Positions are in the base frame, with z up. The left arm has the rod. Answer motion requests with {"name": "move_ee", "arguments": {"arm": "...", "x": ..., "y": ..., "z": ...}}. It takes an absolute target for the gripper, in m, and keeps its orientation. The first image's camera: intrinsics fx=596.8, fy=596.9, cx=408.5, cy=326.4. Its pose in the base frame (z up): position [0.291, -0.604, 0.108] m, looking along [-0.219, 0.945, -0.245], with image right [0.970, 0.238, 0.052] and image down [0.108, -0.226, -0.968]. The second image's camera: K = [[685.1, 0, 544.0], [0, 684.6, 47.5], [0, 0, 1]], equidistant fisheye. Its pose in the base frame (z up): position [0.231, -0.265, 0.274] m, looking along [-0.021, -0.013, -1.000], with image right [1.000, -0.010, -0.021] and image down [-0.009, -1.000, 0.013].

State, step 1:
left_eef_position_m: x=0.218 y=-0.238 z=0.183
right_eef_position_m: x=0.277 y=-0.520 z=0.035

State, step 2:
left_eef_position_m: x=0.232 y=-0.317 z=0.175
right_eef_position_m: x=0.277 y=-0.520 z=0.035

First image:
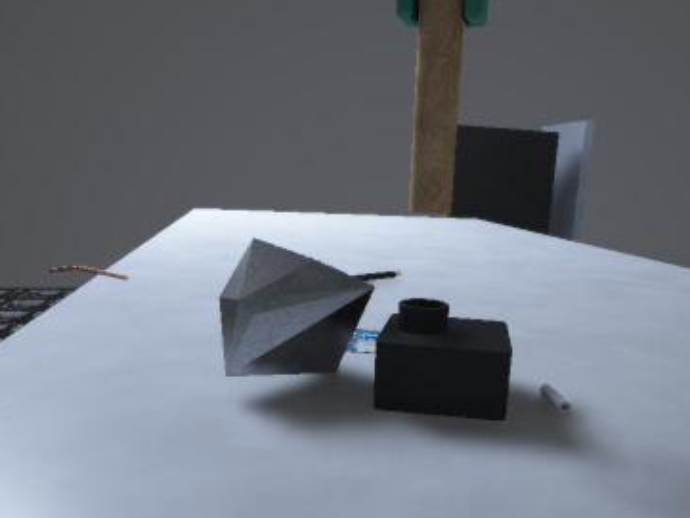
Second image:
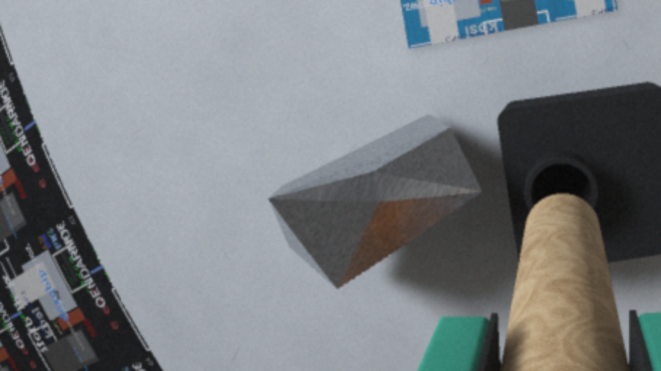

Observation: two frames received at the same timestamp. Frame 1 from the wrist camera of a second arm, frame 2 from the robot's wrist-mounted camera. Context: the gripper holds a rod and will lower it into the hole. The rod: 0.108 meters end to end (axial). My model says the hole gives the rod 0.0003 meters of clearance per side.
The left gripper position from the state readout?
x=0.232 y=-0.317 z=0.175

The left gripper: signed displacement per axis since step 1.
x=0.014 y=-0.079 z=-0.008

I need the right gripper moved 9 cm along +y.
{"name": "move_ee", "arguments": {"arm": "right", "x": 0.277, "y": -0.430, "z": 0.035}}
